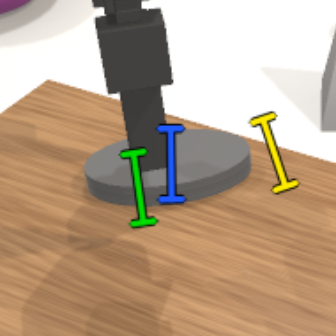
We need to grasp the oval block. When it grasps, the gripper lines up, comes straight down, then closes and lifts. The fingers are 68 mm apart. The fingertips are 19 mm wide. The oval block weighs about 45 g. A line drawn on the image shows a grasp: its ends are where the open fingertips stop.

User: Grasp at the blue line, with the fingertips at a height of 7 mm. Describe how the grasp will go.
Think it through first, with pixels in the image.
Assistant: Open fingertips: [170, 128] and [171, 199]
Way in: clear.
The fingers overlap it by 7 mm from their tips.
Width at the pads: 52 mm
Once gripped, the pads press on it head-on.
Weight: about 45 g
Center of mass: [168, 166], 2 mm horizontally from the middle of where it's gripped
The pads can hold that.
Answer: It's held firmly, and lifts cleanly.
